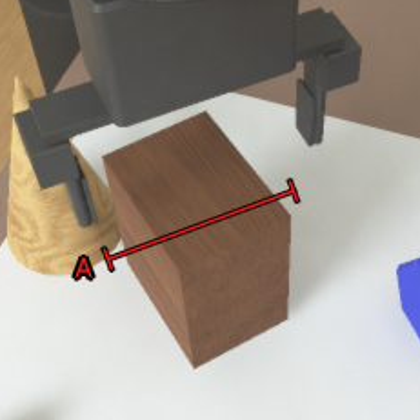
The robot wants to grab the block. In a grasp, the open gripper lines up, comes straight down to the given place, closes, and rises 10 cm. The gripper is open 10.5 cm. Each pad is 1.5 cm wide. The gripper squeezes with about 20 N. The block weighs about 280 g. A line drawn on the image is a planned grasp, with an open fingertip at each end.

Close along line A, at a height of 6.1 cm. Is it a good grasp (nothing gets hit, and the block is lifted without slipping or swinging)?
Yes.
